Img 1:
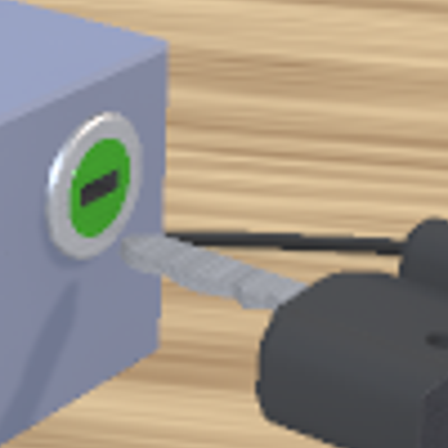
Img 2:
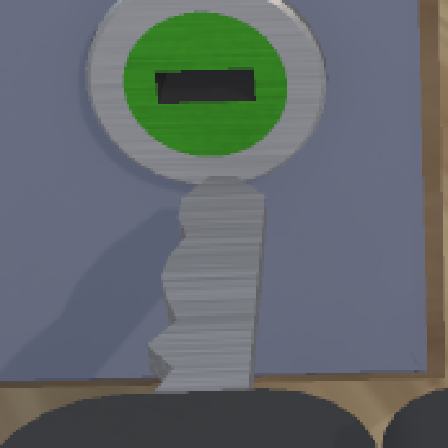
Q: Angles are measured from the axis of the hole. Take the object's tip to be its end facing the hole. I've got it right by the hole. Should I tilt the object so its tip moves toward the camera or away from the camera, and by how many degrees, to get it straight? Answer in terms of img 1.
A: Tip away from the camera, 2°
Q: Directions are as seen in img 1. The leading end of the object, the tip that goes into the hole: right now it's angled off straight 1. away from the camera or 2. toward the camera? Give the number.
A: 2
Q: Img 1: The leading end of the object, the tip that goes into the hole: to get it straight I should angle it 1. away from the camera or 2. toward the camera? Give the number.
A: 1
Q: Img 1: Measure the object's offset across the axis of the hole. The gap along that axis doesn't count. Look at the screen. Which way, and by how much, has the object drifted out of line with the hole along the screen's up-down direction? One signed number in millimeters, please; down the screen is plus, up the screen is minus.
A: +6.2 mm
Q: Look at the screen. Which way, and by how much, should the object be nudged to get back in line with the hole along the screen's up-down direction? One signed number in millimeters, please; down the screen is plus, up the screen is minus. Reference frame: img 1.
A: -6.2 mm
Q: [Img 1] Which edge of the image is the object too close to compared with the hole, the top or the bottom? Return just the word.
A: bottom
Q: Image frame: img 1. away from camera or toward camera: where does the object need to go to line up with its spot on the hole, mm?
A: toward camera, 4.6 mm
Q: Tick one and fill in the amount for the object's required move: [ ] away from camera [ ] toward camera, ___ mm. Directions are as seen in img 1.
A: Toward camera, 4.6 mm
